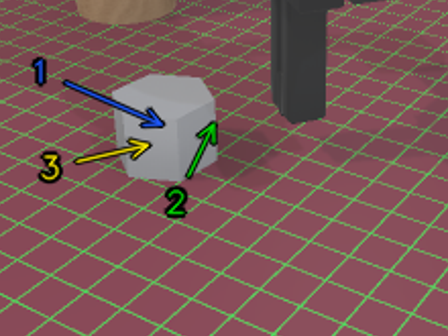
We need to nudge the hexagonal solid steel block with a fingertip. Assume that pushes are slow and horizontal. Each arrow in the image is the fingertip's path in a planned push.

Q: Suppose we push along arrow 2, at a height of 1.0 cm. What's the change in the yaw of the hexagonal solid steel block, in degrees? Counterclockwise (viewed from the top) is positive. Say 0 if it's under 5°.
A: 59
